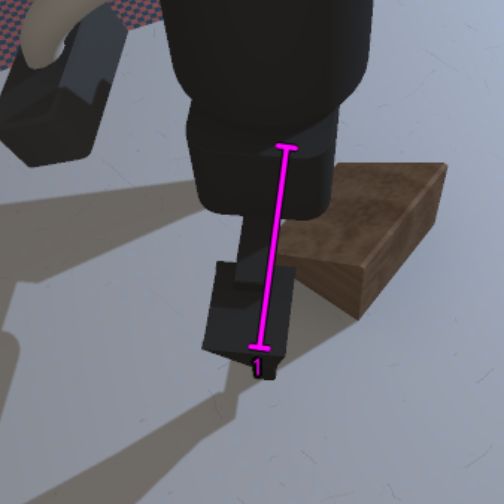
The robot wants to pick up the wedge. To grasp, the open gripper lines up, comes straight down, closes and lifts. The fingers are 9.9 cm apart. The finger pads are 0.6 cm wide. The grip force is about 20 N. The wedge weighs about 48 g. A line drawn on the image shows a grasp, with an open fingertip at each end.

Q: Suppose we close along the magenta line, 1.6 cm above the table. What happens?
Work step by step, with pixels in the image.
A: Open fingertips: (259, 347) and (286, 146)
Way in: clear.
Between the pads: nothing. They close 0.3 cm short of it.
Answer: The fingers miss it, and close on air.
